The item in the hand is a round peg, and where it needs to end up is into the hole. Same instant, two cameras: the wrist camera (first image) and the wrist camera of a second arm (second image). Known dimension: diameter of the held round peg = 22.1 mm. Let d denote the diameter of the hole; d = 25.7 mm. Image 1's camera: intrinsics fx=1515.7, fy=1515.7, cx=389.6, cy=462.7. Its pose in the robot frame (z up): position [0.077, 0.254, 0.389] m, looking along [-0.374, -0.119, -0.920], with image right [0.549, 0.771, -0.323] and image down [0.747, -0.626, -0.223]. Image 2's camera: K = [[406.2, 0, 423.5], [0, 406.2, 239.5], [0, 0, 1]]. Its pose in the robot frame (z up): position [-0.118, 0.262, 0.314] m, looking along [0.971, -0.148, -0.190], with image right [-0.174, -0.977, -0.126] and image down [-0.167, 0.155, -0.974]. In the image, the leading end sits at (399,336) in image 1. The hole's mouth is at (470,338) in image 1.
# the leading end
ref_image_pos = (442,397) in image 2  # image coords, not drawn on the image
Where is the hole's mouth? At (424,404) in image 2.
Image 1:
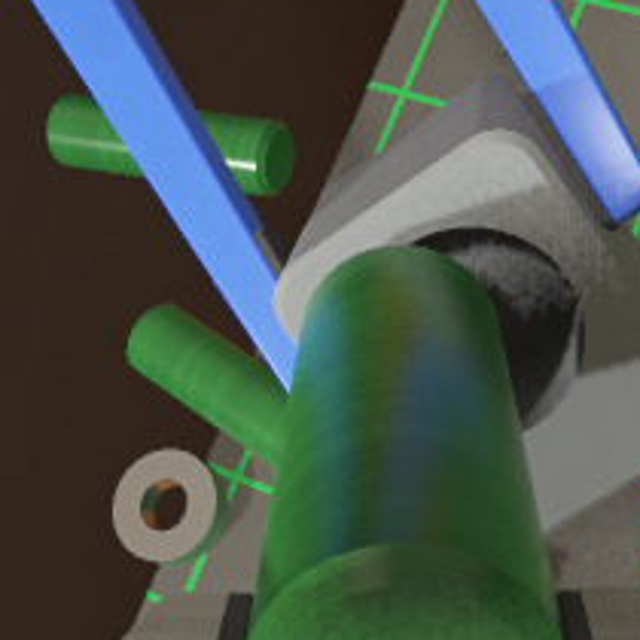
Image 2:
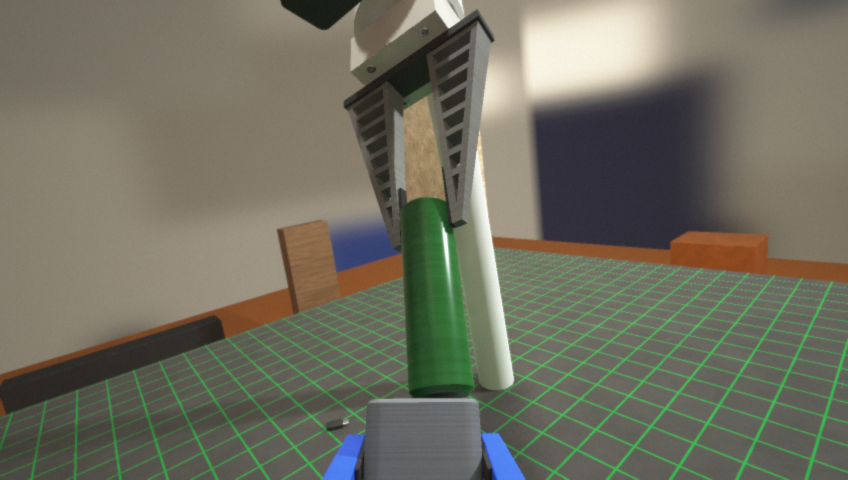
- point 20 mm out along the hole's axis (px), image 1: (464,402)
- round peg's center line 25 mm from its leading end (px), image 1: (401,419)
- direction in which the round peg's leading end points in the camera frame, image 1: [0.00, -0.40, 0.92]
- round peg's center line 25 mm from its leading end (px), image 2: (435,324)
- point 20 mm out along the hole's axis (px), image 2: (423,345)
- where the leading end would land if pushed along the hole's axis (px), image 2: (442,402)
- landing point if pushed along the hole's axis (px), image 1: (400,331)
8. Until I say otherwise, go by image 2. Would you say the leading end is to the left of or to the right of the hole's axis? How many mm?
6.1 mm right
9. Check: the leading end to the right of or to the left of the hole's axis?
right
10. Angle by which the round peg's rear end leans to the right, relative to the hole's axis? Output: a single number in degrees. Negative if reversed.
-3.7
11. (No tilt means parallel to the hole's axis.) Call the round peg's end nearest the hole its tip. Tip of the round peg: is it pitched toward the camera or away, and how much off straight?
Toward, 2.4°
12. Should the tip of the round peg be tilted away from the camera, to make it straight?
Yes
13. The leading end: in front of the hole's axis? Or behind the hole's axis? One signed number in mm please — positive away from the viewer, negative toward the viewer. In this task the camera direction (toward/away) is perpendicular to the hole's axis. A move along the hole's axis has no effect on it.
-4.9
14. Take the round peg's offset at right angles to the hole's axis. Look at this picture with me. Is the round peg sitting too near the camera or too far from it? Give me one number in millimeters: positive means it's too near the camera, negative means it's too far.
+4.9 mm
